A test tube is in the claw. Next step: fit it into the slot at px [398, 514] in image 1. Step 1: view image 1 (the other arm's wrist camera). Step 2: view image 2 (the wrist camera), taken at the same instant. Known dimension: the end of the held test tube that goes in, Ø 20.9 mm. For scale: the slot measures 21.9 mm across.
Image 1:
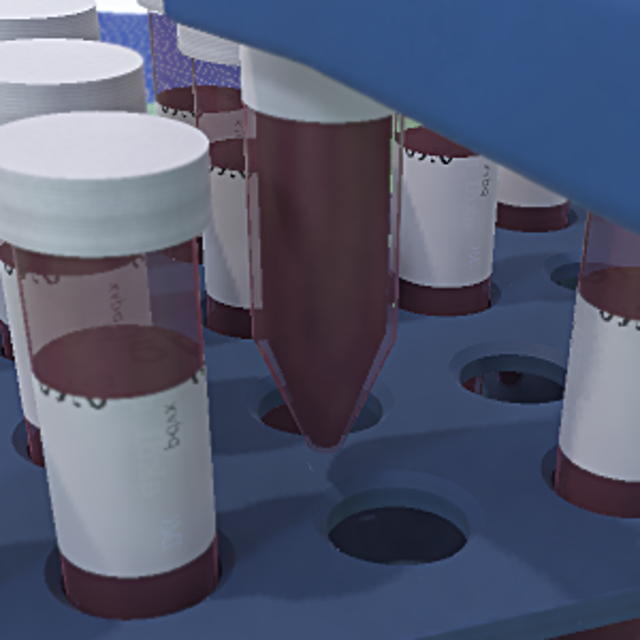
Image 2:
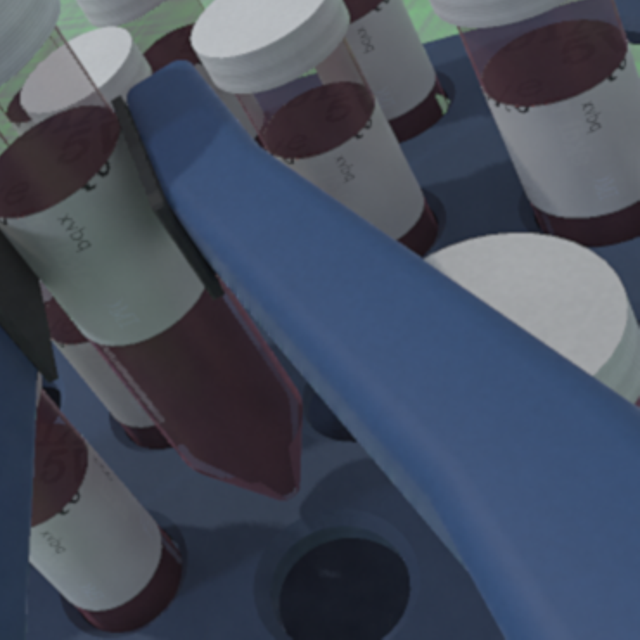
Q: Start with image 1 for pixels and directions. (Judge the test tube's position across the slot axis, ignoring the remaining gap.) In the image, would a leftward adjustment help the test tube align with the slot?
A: No
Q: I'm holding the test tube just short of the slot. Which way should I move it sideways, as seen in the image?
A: Right.
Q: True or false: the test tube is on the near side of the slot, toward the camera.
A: False
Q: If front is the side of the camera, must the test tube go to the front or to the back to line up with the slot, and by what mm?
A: To the front, 10.0 mm.
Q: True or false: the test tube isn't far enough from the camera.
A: False
